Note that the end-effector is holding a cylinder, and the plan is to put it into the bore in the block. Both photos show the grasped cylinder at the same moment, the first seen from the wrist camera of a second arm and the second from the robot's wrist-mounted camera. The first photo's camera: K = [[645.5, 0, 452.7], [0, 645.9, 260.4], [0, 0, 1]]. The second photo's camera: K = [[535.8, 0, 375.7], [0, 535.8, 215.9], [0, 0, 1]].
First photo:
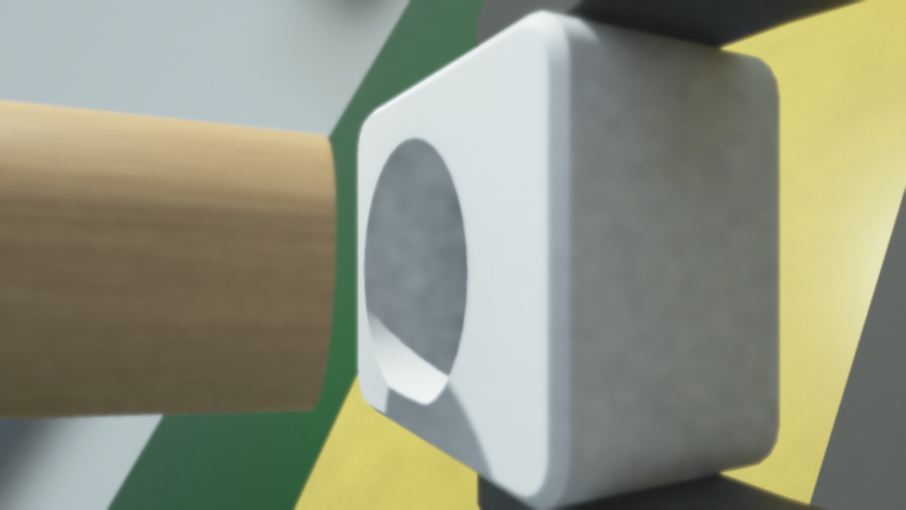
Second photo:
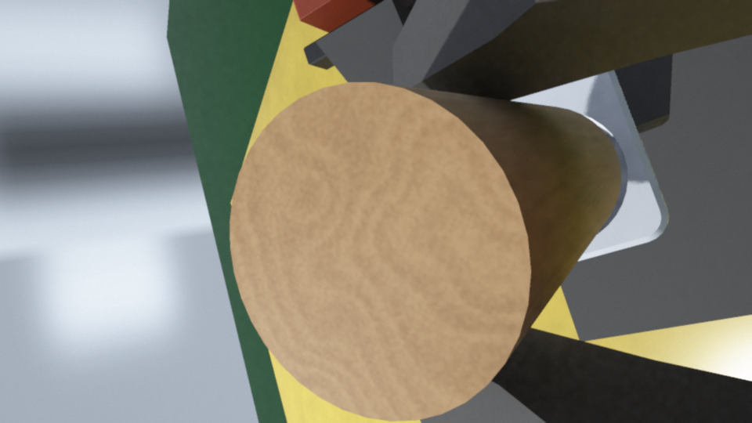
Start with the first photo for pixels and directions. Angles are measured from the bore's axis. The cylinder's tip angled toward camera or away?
toward
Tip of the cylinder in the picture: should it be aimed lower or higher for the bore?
higher
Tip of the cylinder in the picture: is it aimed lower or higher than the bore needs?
lower
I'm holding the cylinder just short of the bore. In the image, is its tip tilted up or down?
Down
